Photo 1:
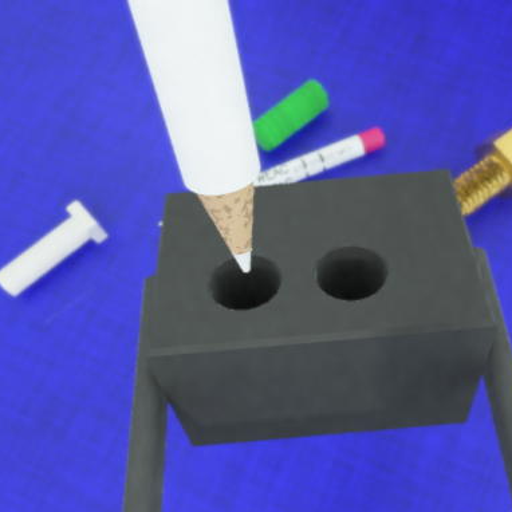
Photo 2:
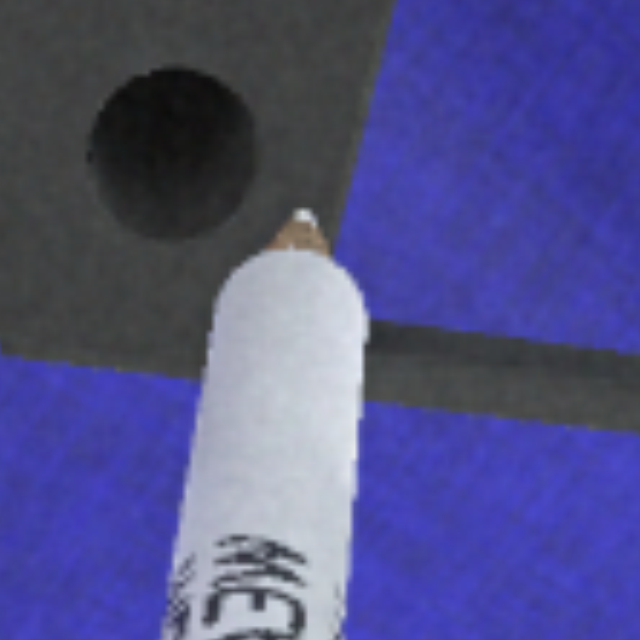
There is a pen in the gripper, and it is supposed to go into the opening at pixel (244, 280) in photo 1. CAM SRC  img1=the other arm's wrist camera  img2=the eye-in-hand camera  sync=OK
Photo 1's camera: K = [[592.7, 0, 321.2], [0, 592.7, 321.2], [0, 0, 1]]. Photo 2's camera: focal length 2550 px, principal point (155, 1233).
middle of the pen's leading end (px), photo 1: (246, 269)
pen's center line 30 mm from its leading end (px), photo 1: (199, 82)
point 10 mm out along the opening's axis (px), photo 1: (235, 242)
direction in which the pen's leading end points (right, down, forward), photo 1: [0.10, 0.69, 0.72]
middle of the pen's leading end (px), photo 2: (302, 215)
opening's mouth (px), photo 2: (172, 158)
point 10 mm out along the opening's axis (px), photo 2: (180, 211)
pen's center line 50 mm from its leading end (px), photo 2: (260, 570)
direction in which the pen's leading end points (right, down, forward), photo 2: [0.09, -0.70, 0.71]
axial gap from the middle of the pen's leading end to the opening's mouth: 12.4 mm
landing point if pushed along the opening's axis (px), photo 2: (288, 149)
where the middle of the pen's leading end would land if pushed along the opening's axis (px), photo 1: (257, 317)

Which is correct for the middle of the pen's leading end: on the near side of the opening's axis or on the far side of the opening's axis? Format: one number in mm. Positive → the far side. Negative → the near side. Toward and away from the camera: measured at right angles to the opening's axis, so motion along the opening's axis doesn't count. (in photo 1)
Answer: -8.9

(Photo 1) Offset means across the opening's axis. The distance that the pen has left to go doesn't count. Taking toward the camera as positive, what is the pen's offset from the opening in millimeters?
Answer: 8.9 mm

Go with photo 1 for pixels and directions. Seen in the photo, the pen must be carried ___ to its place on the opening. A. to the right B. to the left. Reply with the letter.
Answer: B

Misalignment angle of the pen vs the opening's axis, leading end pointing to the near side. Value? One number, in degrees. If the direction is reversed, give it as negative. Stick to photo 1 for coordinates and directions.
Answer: 8
